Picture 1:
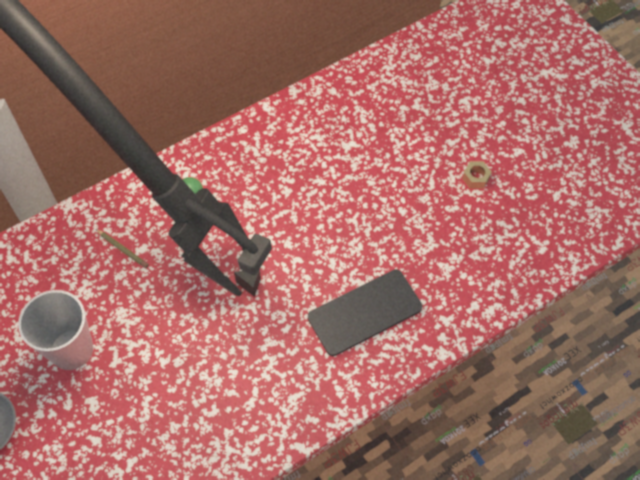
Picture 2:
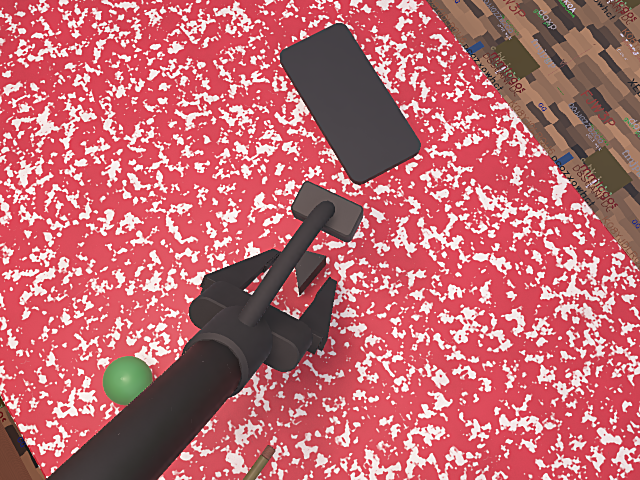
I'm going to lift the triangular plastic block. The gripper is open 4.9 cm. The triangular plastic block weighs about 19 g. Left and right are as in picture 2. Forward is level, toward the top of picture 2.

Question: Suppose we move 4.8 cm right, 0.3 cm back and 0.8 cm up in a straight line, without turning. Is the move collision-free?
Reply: No.
